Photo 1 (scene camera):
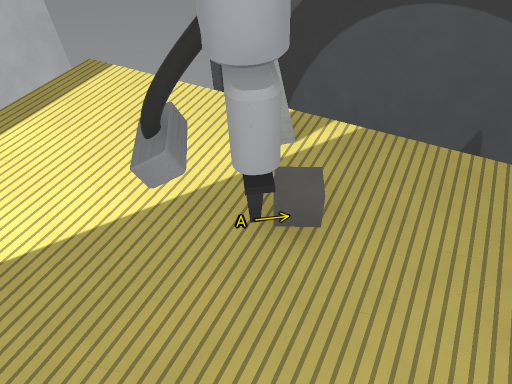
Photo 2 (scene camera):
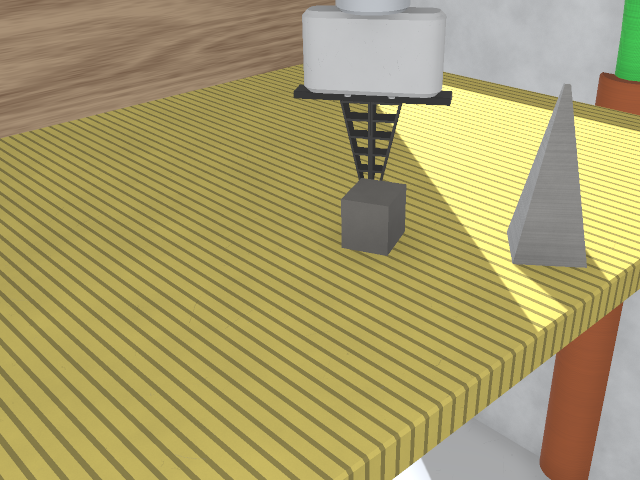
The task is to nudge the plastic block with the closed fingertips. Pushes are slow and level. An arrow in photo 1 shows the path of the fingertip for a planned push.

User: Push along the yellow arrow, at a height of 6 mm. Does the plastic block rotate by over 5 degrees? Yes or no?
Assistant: Yes
